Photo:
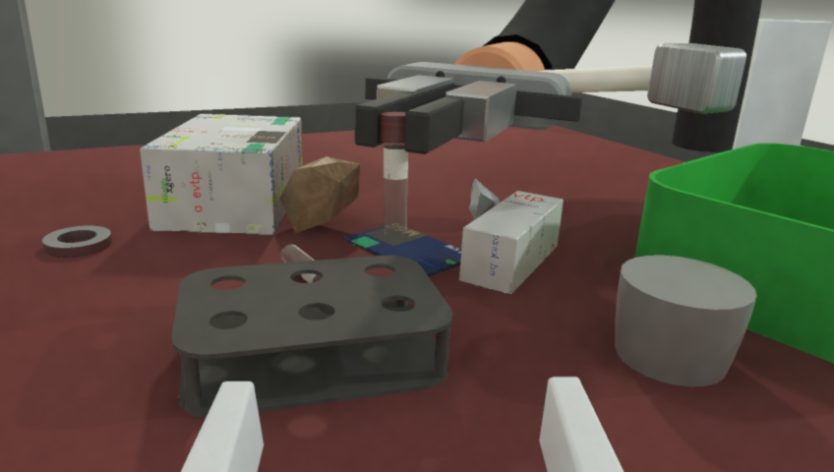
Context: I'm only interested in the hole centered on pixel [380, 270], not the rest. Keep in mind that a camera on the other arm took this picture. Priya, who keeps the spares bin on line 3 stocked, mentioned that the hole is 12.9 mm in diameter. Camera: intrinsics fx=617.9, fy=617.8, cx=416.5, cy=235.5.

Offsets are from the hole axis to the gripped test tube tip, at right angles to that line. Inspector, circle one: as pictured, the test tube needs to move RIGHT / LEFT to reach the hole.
Left

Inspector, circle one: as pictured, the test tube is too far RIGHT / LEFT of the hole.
Right

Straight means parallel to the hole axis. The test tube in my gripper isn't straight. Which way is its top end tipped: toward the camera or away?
Away from the camera.

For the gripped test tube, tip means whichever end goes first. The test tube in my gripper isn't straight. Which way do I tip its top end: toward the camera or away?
Toward the camera.

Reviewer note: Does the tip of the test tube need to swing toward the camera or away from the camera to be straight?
The tip needs to swing 2° away from the camera.

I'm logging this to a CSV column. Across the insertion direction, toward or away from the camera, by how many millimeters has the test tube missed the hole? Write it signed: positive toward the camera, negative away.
-12.5

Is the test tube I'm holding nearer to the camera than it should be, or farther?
It's farther than it should be.
